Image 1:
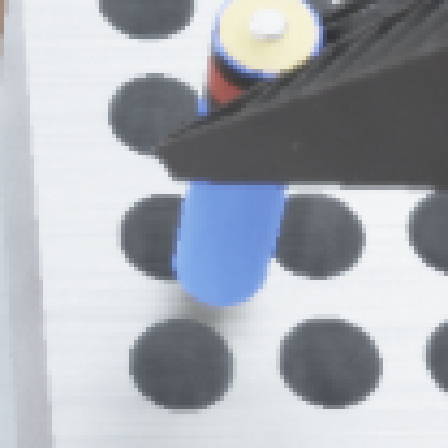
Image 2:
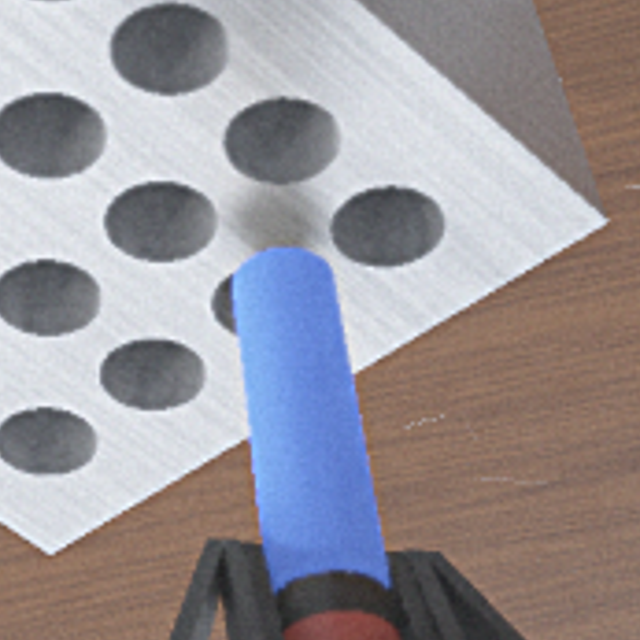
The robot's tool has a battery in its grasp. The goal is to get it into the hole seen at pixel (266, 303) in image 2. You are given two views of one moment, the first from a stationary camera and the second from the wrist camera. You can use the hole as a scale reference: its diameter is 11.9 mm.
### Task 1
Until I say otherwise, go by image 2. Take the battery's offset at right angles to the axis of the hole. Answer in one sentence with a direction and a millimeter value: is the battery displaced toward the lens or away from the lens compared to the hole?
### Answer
It is displaced 8 mm toward the lens.
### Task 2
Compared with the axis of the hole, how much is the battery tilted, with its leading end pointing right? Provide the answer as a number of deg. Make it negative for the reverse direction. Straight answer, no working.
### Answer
-1.4
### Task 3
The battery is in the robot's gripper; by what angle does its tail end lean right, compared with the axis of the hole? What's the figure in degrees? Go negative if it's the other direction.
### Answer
1.4
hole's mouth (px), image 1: [169, 237]
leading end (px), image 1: [221, 266]
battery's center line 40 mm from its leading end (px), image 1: [262, 54]
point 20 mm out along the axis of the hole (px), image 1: [191, 137]
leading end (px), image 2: [283, 279]
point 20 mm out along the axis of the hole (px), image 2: [285, 477]
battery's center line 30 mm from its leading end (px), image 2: [326, 569]
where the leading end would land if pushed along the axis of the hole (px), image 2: [279, 252]
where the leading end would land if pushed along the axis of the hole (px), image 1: [217, 282]
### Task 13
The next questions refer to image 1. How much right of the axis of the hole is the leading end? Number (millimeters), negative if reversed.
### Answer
6
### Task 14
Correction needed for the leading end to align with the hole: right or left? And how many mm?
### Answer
left, 6 mm
